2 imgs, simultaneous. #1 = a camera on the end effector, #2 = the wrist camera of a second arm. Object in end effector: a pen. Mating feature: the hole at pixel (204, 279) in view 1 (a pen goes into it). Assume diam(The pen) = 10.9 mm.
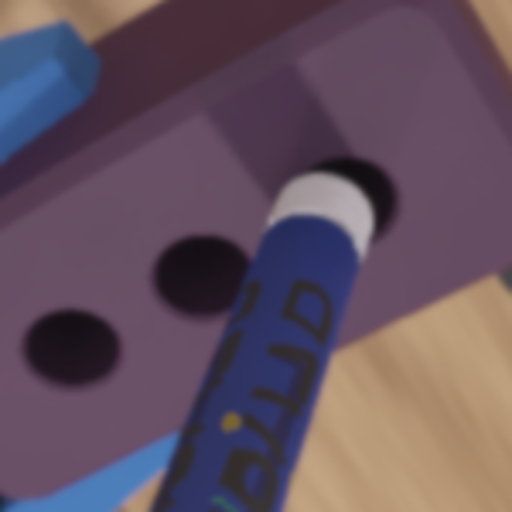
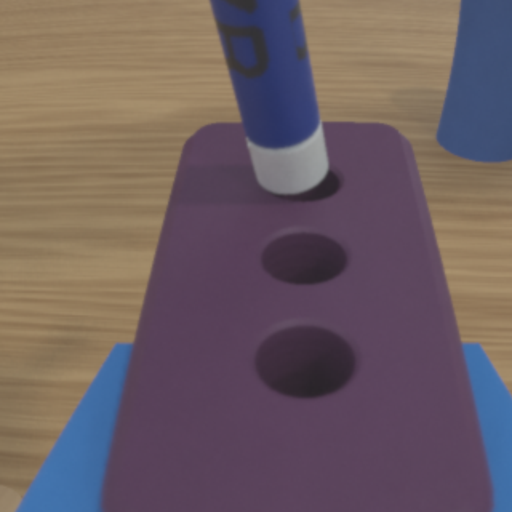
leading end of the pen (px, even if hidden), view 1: (325, 213)
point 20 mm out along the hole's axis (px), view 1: (206, 383)
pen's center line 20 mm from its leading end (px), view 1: (290, 308)
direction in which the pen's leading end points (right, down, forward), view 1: [0.27, -0.69, 0.67]
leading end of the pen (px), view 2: (293, 173)
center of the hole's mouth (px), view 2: (304, 254)
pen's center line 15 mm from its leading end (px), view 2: (275, 95)
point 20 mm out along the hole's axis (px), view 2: (304, 120)
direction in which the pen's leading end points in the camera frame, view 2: [0.15, 0.60, 0.78]
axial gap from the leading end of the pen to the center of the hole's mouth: 0.0023 m
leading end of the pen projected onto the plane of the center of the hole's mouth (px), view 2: (293, 185)
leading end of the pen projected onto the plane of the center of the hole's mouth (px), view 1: (323, 202)
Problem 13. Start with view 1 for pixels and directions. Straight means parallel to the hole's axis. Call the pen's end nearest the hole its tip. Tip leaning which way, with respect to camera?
Away from the camera.
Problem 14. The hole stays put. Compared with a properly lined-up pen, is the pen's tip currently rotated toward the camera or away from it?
The tip is rotated 3° away from the camera.
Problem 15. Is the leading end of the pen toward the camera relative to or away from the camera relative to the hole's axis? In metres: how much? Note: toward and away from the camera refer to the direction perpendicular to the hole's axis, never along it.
toward, 0.0093 m
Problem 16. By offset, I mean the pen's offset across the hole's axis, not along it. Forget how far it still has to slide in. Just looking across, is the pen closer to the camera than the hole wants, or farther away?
closer
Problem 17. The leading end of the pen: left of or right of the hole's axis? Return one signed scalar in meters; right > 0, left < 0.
0.0145
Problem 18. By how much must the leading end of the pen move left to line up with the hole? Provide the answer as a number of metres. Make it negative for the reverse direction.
0.0145
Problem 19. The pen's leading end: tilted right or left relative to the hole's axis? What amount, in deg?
right, 14°
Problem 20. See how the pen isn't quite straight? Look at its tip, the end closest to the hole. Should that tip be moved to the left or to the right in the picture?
Left
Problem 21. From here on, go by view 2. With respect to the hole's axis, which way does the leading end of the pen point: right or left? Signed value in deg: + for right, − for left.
9
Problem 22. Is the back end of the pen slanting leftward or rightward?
It slants leftward.
